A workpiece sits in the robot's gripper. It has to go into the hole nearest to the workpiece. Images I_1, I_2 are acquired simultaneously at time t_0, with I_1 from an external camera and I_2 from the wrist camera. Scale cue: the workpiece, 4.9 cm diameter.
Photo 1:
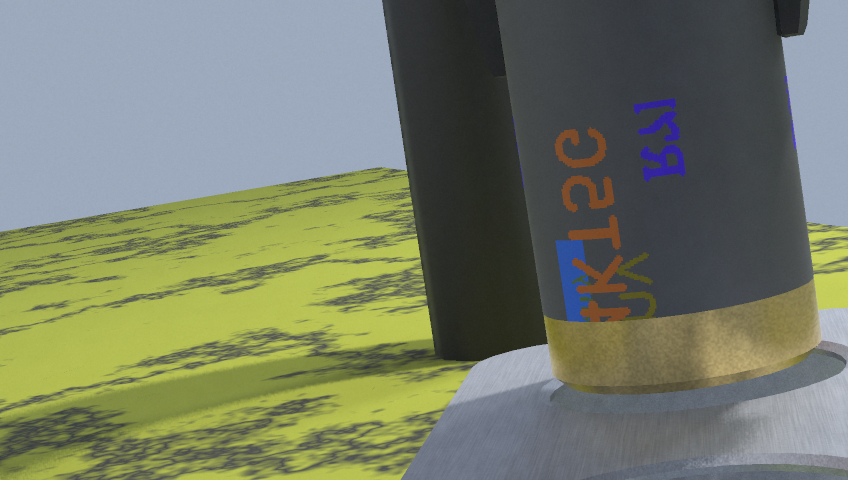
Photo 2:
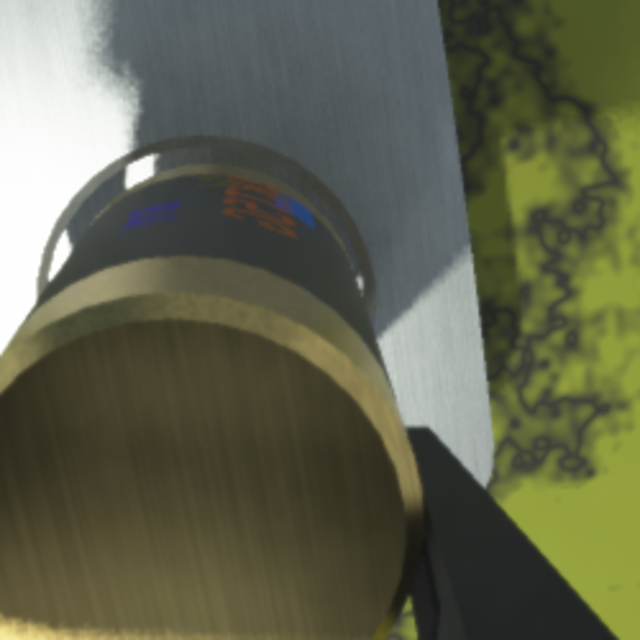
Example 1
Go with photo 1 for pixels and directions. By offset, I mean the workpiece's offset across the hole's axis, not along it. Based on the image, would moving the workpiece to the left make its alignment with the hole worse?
Yes

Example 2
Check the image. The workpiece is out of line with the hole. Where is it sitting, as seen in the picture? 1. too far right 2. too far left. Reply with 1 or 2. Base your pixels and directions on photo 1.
2

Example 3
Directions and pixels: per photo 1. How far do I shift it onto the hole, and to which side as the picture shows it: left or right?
1.3 mm to the right
